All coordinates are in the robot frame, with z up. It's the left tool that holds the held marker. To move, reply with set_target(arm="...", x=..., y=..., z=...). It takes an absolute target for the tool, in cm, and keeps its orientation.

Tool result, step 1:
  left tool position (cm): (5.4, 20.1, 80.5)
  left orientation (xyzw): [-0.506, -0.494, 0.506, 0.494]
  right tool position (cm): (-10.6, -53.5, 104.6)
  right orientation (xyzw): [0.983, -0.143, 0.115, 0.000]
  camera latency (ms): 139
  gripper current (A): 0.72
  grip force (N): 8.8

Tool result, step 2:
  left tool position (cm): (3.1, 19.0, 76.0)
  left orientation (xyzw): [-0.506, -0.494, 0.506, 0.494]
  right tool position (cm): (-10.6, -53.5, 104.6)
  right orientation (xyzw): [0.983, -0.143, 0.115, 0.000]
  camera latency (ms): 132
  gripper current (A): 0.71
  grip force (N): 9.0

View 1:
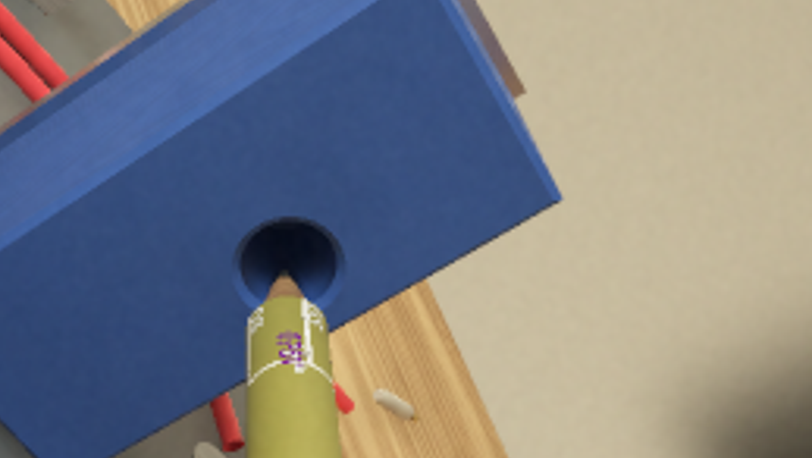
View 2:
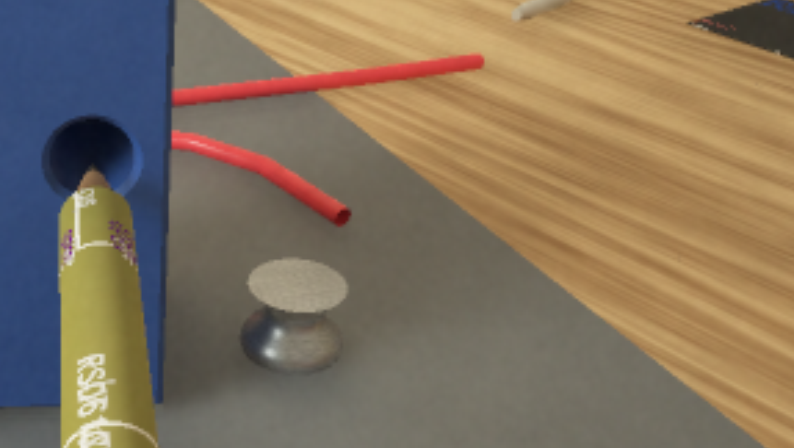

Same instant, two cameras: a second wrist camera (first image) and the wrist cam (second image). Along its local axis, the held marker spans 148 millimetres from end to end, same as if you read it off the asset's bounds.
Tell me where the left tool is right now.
(3.1, 19.0, 76.0)
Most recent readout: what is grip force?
9.0 N
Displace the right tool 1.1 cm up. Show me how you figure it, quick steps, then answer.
Now at (-10.6, -53.5, 104.6)
Move by (0.0, 0.0, 1.1)
x: -10.6 + 0.0 = -10.6
y: -53.5 + 0.0 = -53.5
z: 104.6 + 1.1 = 105.7
So: set_target(arm="right", x=-10.6, y=-53.5, z=105.7)
